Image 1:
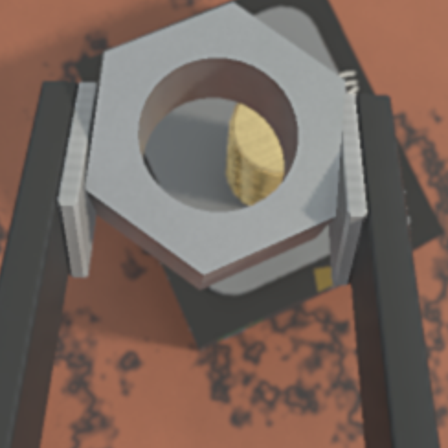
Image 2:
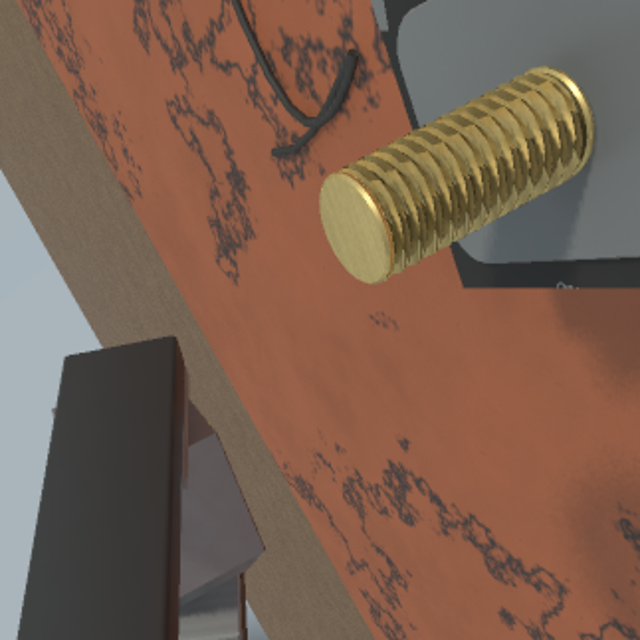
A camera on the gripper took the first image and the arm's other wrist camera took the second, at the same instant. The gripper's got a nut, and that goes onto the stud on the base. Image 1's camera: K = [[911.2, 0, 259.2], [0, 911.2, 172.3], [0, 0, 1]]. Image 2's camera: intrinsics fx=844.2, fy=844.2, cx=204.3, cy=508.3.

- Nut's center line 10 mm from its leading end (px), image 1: [216, 147]
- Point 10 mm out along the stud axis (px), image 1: [284, 111]
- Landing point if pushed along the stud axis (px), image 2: [425, 342]
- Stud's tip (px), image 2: [351, 231]
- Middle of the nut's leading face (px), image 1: [213, 165]

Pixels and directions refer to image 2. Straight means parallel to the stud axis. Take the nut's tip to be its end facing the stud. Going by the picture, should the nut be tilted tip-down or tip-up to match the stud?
tip-up

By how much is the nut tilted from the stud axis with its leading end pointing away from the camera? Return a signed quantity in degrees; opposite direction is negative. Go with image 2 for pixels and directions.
0
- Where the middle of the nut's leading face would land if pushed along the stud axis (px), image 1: [212, 213]
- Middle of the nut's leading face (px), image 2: [204, 469]
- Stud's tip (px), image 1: [280, 125]
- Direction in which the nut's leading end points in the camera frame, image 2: [0.87, -0.46, 0.18]
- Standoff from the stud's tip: 41.9 mm
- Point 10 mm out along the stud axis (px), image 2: [301, 258]

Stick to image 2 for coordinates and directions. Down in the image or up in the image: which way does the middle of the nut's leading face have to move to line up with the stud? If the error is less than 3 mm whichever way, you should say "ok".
Up

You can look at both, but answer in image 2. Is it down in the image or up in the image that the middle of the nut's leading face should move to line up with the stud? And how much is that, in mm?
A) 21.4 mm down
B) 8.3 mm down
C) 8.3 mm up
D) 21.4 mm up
D

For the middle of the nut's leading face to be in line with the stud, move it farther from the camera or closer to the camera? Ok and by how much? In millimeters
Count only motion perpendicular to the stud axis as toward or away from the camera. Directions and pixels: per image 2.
5.3 mm farther

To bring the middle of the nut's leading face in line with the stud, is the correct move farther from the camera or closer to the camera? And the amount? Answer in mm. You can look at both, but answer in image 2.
5.3 mm farther

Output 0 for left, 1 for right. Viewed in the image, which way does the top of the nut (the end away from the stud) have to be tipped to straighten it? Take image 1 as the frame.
0

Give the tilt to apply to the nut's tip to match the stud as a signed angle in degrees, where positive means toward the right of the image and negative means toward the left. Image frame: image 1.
+2°
